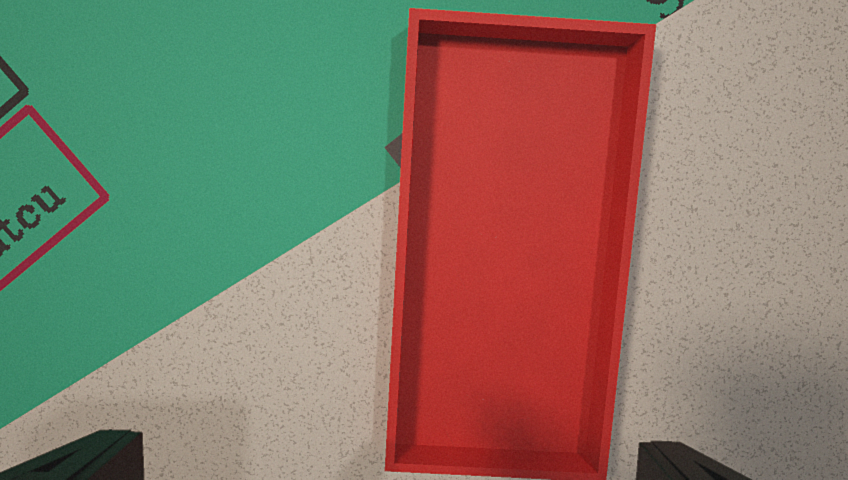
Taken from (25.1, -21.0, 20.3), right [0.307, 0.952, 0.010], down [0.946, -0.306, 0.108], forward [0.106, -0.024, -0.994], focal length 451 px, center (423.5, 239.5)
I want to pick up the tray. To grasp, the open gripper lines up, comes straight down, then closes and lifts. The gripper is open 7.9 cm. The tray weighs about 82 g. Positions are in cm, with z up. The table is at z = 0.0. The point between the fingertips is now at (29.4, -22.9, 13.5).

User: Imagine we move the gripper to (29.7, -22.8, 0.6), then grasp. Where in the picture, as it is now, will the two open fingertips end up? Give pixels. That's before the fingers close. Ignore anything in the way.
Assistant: (324, 297) and (500, 302)

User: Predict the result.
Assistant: It's held firmly, and lifts cleanly.
